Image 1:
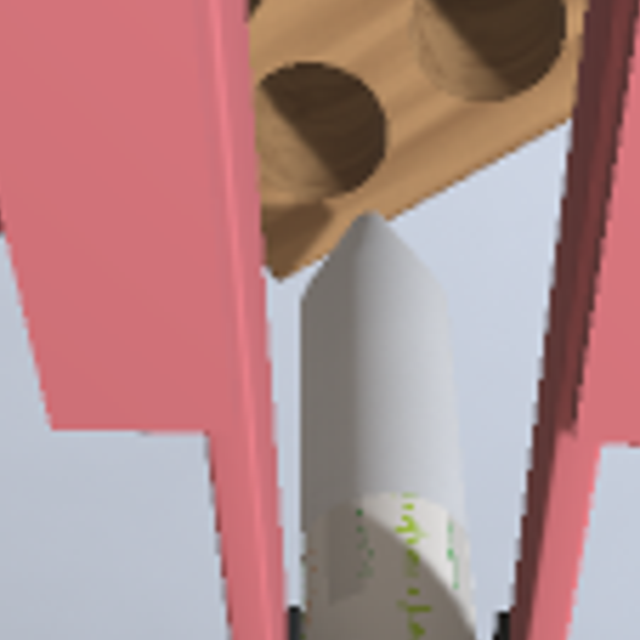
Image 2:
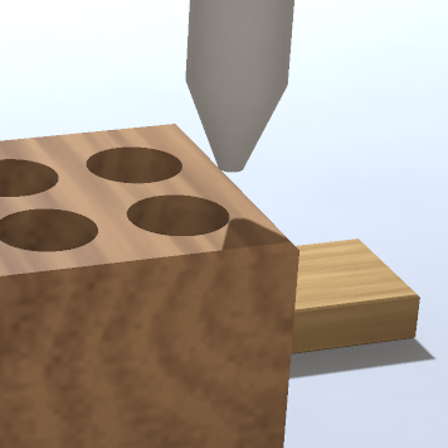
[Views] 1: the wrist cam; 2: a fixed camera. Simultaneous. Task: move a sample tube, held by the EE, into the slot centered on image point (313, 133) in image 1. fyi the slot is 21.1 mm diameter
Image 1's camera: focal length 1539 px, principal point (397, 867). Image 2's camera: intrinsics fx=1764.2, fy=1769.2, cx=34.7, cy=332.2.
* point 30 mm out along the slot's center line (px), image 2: (184, 74)
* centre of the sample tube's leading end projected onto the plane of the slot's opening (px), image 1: (369, 190)
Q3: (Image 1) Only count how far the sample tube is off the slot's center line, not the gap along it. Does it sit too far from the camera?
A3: Yes.
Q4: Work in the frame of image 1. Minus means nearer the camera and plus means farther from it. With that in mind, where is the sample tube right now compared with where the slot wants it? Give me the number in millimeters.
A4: +8.5 mm
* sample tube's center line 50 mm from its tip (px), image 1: (382, 483)
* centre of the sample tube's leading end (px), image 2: (230, 168)
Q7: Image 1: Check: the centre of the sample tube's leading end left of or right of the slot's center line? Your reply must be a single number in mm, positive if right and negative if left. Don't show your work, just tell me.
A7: 8.2
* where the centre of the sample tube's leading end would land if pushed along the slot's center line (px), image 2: (228, 205)
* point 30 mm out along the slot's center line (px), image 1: (307, 275)
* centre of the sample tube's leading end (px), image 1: (369, 227)
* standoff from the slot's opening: 8.4 mm
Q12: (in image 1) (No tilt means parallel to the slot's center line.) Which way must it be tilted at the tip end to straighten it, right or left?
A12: right
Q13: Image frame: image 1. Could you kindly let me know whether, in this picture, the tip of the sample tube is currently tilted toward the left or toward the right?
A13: The tip is tilted toward the left.
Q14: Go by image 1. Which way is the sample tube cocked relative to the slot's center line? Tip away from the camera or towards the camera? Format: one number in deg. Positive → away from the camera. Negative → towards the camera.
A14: 0
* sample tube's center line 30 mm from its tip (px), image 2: (240, 24)
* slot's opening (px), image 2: (178, 215)
